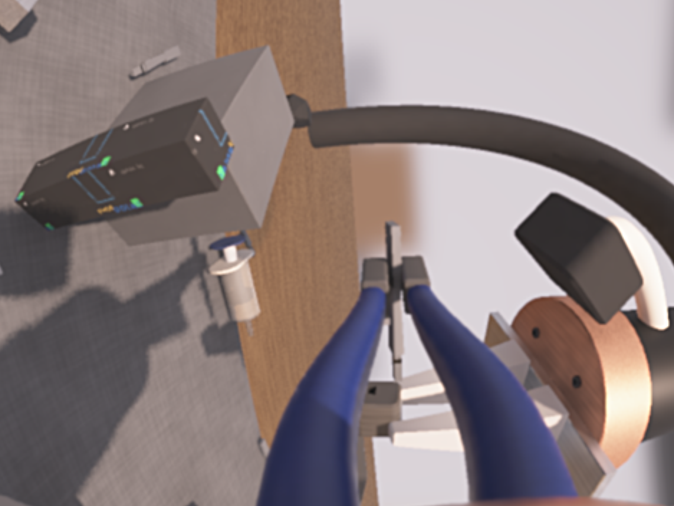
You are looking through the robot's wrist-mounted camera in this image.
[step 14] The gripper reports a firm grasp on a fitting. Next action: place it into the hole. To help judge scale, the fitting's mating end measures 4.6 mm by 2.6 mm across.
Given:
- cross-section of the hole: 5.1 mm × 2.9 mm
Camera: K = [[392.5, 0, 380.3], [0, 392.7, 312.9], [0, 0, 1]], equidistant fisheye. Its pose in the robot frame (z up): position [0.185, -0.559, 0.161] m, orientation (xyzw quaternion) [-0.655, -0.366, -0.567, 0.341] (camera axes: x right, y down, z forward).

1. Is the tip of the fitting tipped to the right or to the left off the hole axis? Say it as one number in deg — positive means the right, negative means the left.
-1

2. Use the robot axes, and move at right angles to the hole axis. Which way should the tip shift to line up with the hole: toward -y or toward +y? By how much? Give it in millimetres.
1.3 mm -y

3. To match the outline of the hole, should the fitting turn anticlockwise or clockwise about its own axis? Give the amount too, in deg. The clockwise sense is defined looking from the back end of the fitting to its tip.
Hard to tell from this view: probably between 51° clockwise and 10° clockwise. I'd look again from closer, or from another side.

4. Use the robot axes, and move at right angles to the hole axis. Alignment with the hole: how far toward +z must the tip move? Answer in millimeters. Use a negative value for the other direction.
-9.2

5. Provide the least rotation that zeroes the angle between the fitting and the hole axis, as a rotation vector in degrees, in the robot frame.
[0, 0, 3]

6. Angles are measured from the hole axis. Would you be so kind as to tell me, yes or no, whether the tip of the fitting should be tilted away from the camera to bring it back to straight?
Yes

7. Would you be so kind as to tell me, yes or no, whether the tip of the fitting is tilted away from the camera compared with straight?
No
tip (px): (397, 378)
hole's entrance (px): (372, 390)
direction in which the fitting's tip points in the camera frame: [0.04, 0.89, 0.46]
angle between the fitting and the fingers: 92°
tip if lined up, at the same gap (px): (371, 380)
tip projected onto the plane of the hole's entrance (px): (397, 388)
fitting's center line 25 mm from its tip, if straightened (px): (394, 318)
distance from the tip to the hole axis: 9.3 mm
